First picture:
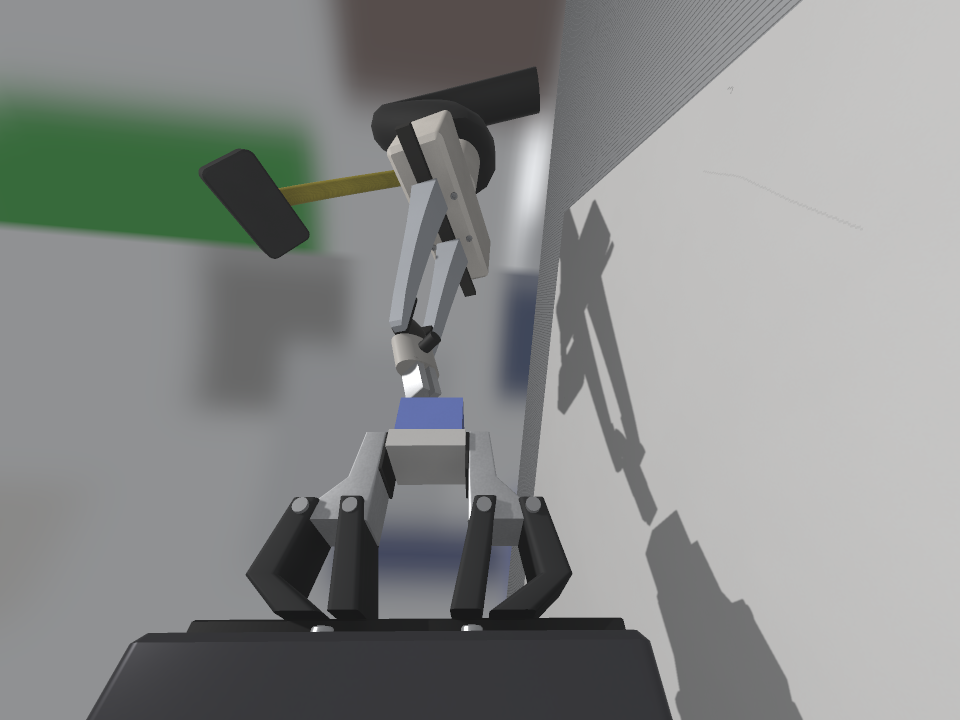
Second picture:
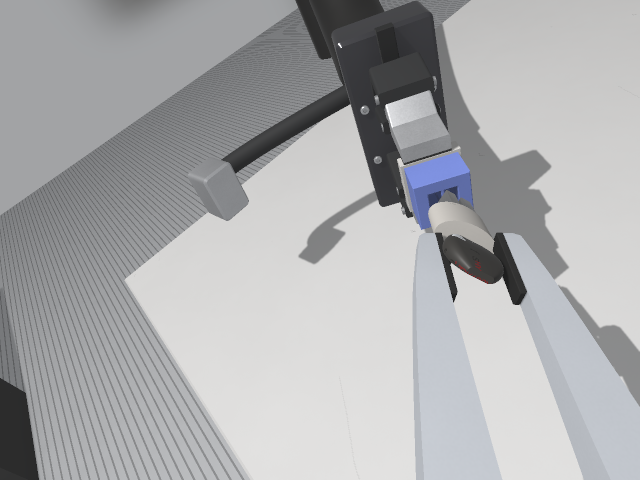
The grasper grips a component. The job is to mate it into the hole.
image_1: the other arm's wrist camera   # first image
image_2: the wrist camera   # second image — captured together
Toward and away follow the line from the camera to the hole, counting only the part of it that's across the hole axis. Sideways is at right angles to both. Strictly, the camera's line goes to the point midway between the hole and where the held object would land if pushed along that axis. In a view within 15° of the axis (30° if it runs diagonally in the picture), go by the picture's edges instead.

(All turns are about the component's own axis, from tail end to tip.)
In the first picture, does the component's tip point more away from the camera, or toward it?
toward
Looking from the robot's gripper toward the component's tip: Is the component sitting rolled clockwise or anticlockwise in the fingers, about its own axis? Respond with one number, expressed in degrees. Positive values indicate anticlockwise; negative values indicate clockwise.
-25.9
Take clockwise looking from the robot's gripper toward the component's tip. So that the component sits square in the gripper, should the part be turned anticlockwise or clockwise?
anticlockwise
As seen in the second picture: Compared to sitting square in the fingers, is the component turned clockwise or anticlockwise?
clockwise
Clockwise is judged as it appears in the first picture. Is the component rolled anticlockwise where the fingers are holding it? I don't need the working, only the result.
yes
